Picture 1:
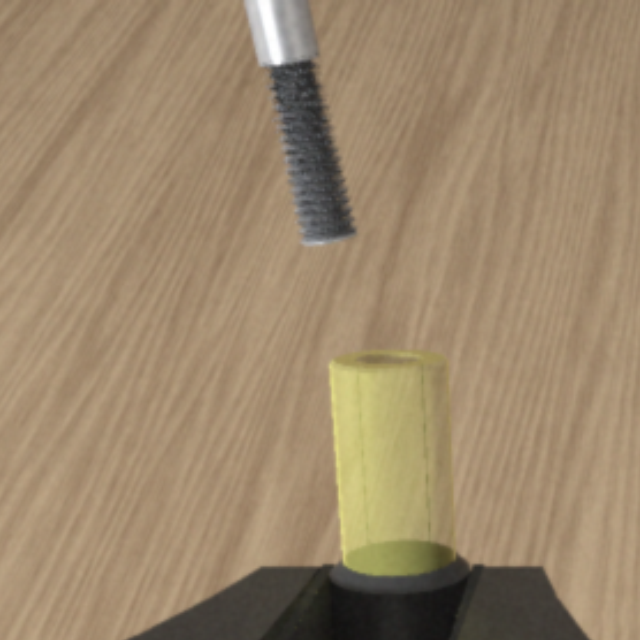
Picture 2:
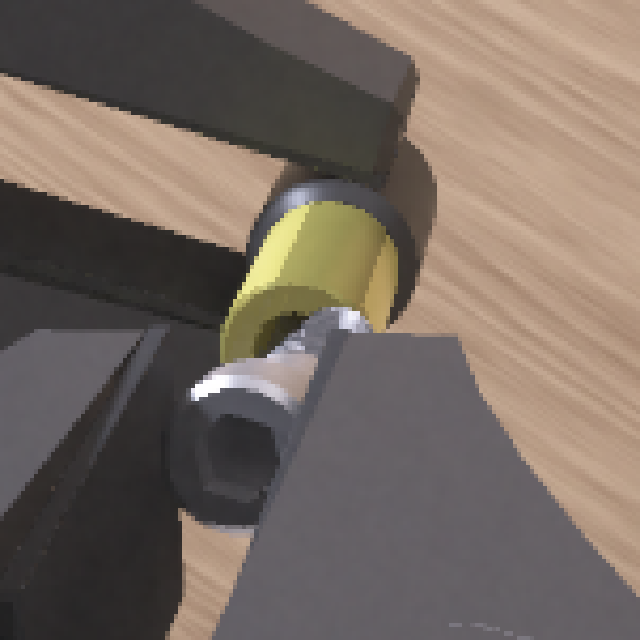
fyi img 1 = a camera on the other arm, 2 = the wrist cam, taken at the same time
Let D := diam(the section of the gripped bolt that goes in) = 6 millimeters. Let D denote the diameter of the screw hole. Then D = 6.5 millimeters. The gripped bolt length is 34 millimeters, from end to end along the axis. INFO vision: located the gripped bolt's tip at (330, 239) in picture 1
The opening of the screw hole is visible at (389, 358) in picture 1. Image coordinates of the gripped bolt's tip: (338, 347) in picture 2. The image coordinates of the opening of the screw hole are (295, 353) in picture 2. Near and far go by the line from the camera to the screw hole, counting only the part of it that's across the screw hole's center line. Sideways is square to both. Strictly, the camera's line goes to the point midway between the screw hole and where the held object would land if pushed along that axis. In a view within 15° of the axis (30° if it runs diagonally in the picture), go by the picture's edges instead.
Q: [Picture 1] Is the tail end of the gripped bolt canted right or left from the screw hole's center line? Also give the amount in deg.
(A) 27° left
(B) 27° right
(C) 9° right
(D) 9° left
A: D
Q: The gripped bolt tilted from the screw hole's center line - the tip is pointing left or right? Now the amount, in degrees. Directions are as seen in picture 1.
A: Right, 9°
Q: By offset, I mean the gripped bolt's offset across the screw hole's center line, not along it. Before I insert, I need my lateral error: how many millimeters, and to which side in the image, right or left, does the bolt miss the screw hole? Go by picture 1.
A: 5 mm, left
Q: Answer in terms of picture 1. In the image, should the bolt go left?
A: No
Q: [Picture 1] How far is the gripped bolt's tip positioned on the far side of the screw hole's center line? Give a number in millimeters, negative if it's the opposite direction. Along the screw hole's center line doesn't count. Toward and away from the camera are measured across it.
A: 4
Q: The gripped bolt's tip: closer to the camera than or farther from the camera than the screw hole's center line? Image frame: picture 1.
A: Farther
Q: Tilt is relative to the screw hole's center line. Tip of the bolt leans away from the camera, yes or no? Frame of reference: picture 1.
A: Yes
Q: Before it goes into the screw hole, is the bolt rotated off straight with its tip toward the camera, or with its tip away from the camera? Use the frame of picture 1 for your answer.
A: It's rotated with its tip away from the camera.
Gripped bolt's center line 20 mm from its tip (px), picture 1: (281, 23)
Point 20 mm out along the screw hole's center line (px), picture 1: (377, 147)
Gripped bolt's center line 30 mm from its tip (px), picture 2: (252, 442)
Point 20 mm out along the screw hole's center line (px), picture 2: (255, 454)
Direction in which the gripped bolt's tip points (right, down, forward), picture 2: [0.04, -0.16, 0.99]
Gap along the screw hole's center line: 11 mm
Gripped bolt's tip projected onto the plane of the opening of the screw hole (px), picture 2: (356, 296)
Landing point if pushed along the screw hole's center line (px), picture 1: (337, 353)
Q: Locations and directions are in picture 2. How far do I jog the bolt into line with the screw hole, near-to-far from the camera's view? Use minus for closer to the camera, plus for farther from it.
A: +6 mm
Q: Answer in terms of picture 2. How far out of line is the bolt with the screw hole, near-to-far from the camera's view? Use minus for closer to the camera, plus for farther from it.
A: -6 mm
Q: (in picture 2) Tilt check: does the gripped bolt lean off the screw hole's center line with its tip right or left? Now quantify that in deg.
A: Right, 6°
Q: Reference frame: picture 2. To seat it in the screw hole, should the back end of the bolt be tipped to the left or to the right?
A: right
